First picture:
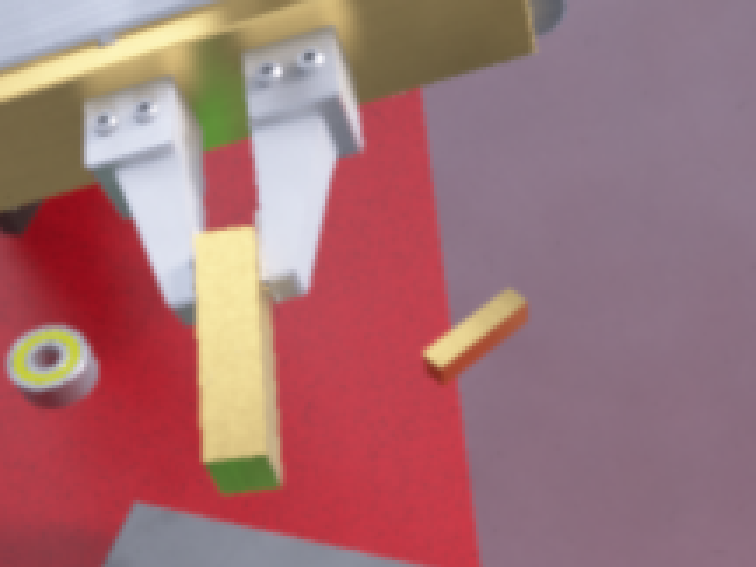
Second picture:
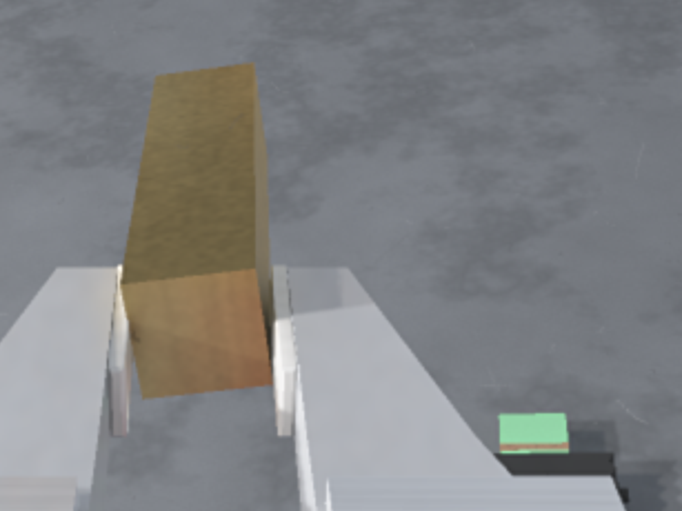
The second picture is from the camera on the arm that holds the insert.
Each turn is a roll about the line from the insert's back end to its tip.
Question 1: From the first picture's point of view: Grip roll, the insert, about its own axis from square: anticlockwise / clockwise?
clockwise
